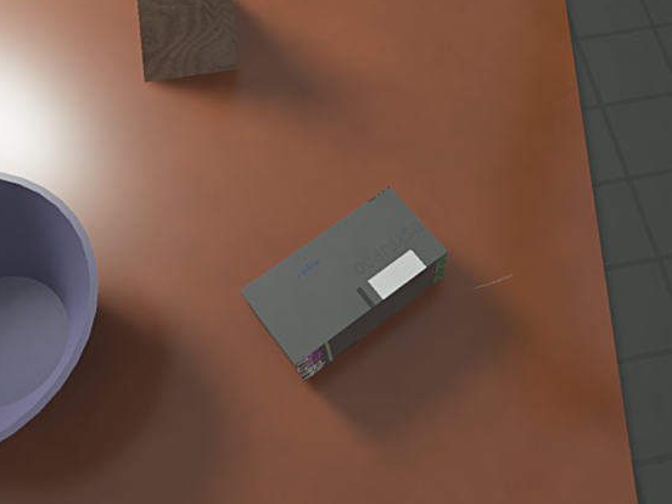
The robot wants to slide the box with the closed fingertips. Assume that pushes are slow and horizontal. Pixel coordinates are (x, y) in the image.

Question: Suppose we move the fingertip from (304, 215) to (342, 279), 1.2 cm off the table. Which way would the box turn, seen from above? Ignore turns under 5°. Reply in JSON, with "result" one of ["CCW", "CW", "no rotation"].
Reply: {"result": "no rotation"}

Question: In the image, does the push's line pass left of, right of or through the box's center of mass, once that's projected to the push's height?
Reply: Through it

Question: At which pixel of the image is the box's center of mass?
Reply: (346, 283)

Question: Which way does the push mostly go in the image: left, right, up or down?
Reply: down
